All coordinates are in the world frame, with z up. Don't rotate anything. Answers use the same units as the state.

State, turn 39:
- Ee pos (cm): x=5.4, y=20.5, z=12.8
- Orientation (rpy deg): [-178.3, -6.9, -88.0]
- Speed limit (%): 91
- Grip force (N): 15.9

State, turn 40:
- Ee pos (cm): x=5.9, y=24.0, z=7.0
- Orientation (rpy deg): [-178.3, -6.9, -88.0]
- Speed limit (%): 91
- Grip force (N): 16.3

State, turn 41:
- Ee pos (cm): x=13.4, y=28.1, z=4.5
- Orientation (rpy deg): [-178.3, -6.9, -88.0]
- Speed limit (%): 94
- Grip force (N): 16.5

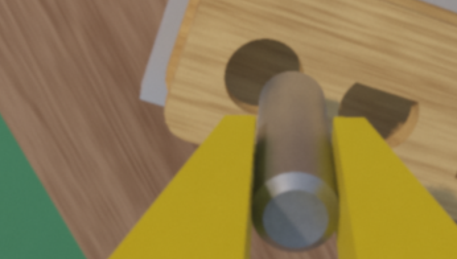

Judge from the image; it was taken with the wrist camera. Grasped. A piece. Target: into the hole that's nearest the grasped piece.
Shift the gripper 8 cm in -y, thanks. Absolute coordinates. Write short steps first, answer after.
Now at x=13.4, y=28.1, z=4.5
Move by x=0.0, y=-8.0, z=0.0
x: 13.4 + 0.0 = 13.4
y: 28.1 - 8.0 = 20.1
z: 4.5 + 0.0 = 4.5
So: x=13.4, y=20.1, z=4.5

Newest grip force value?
16.5 N

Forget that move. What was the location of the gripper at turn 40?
x=5.9, y=24.0, z=7.0
